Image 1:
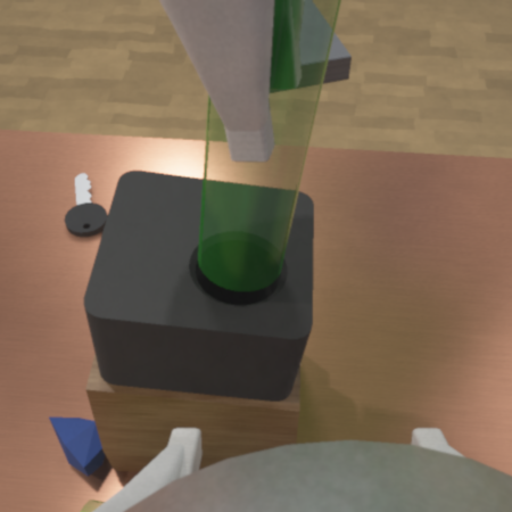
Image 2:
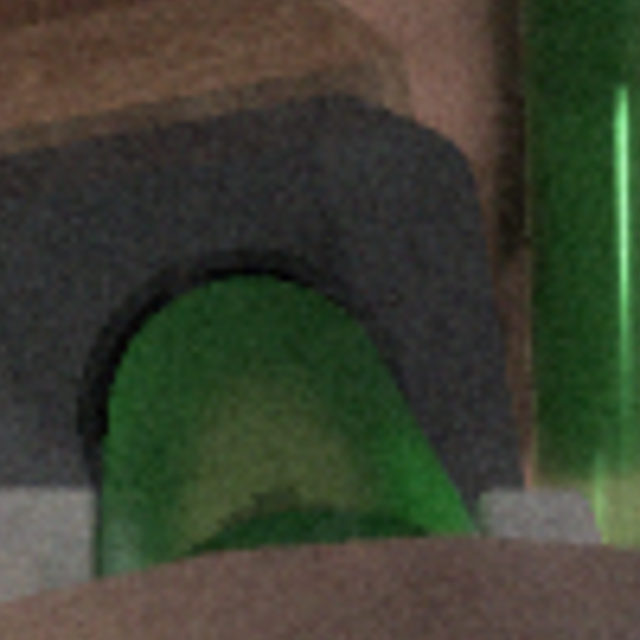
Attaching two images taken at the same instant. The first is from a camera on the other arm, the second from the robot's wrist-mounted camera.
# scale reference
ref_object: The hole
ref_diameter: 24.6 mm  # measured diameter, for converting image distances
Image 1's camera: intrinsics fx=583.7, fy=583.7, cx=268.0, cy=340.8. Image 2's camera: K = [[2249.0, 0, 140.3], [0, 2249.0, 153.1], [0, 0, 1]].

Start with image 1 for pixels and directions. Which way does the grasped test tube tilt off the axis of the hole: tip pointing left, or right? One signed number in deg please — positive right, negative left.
-0.9
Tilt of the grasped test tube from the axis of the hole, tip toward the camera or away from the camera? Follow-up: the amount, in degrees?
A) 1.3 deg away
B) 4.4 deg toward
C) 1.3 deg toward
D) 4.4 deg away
B
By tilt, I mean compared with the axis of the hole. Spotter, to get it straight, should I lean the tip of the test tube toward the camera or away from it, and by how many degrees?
Away from the camera, 4.4°
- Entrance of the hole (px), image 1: (238, 267)
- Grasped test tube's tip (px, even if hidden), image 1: (239, 262)
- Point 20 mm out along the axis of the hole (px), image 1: (244, 216)
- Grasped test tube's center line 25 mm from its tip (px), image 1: (250, 190)
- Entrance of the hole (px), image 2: (243, 412)
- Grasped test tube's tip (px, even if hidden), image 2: (250, 416)
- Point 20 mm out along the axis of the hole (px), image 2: (276, 469)
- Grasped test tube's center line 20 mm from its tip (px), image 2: (263, 473)
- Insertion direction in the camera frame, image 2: [-0.08, -0.10, 0.99]
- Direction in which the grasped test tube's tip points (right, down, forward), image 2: [0.00, -0.10, 1.00]
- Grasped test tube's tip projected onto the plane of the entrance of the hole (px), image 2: (247, 410)
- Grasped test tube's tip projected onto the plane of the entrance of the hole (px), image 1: (239, 268)
